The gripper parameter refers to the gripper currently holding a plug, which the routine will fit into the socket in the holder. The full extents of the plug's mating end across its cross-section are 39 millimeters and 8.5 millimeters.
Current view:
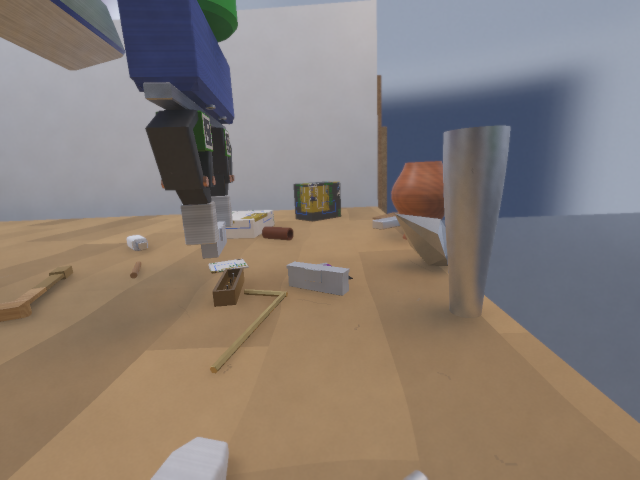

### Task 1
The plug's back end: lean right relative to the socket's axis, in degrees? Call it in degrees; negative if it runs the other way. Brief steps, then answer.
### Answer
Leading end at (216, 249)
10 mm back along its center line: (214, 234)
If it were straight, that would be at (214, 234)
The difference has a component of 0.0 px right
At about 1.74 px/mm, that's 0.0 / 1.74 = 0.0 mm
Its back end leans asin(0.0 / 10) = 0° that way
Answer: 0
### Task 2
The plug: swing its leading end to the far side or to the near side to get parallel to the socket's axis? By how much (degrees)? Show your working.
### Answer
If it were straight, the plug would be seen about 77° from end-on
It's seen about 77° from end-on
Its back end leans 77 - 77 = 0°
Answer: 0 degrees
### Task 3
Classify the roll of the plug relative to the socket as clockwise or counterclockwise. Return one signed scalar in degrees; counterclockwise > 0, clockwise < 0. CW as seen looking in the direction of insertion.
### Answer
+3
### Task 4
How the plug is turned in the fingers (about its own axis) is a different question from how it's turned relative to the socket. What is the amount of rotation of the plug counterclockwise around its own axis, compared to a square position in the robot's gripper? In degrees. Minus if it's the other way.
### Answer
+3
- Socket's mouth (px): (229, 278)
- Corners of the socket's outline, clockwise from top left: (227, 269), (240, 268), (231, 289), (215, 290)
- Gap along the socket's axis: 18.9 mm
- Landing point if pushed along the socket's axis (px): (219, 279)
